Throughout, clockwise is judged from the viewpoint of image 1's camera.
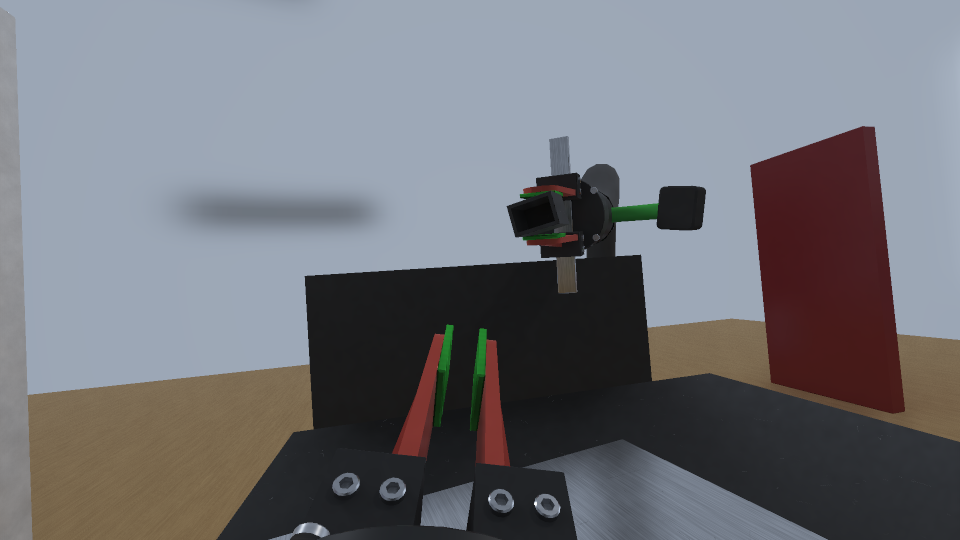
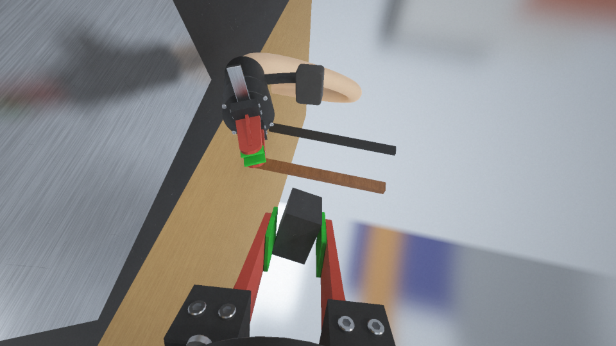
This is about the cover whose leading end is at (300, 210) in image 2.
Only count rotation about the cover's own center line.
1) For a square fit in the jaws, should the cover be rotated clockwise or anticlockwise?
Clockwise

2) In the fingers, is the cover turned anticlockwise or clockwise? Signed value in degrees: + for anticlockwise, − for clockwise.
+13
